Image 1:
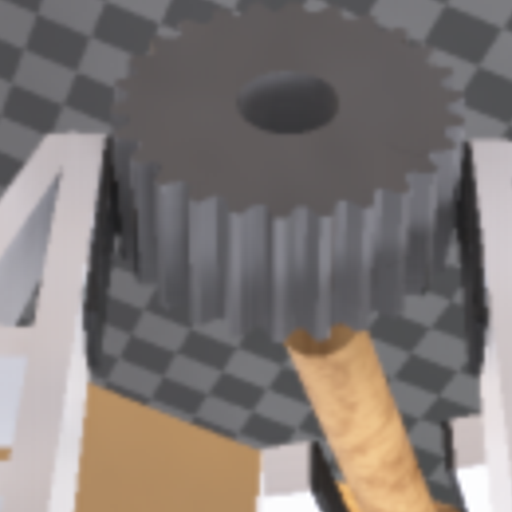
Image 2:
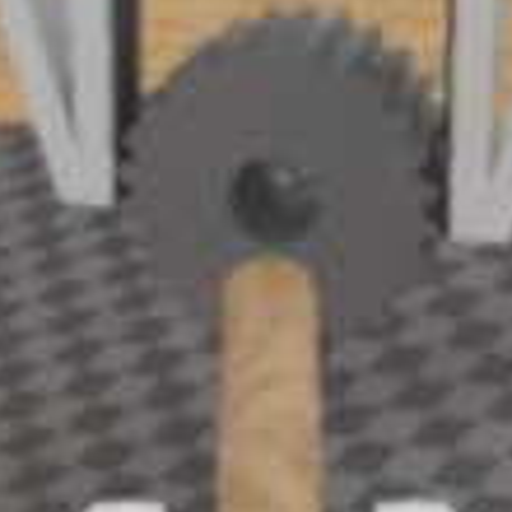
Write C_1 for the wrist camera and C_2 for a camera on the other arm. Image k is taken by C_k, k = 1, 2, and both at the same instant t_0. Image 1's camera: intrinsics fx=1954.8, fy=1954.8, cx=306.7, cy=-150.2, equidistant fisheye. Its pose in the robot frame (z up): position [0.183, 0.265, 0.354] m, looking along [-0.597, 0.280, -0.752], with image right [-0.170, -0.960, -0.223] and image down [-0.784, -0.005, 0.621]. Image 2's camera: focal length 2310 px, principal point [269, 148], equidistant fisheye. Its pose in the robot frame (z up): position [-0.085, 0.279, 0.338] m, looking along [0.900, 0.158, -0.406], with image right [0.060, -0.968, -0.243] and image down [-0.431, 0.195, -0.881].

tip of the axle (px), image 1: [320, 322]
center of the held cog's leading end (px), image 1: [286, 223]
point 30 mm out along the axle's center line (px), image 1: [225, 85]
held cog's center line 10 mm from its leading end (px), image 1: [287, 120]
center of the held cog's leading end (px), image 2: [274, 201]
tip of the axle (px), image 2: [269, 296]
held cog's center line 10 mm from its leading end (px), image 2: [304, 160]
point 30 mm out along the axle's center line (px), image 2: [269, 96]
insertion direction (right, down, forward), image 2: [0.00, 0.50, -0.87]
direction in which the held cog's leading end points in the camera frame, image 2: [-0.25, 0.31, -0.92]
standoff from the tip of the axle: 13.4 mm
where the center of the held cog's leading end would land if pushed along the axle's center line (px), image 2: [275, 297]
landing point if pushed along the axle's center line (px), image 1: [325, 320]

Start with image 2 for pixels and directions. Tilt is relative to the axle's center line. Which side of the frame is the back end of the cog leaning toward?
Right

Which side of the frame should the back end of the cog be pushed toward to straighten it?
Left

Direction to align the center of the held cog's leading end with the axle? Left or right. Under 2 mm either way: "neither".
neither

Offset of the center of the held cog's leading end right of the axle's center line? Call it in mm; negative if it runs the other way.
0.4

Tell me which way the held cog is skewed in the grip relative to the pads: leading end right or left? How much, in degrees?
0°

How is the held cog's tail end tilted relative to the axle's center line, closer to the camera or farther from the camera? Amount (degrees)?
farther, 11°

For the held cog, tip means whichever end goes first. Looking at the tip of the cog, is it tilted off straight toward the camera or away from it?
Toward
